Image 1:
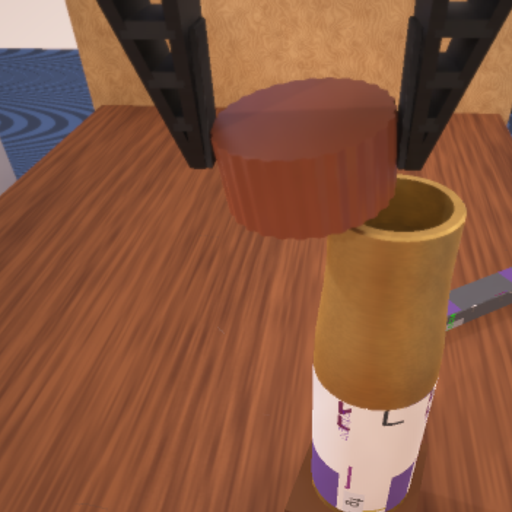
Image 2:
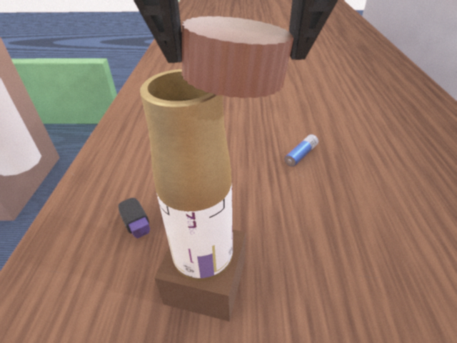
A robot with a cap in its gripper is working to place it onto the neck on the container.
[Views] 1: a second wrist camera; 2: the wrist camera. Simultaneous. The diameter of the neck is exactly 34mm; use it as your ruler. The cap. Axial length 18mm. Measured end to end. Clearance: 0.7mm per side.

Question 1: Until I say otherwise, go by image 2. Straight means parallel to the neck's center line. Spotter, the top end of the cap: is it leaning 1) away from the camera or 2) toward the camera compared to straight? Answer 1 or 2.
1
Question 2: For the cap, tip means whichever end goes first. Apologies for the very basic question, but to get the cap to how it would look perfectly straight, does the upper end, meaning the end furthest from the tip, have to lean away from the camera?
No
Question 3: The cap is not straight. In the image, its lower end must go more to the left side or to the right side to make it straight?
right
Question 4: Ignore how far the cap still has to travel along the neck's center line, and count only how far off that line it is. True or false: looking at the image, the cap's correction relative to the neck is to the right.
False
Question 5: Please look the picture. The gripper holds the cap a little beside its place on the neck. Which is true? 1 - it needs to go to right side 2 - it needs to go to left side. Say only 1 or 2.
2
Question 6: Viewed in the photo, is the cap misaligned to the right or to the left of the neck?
Right
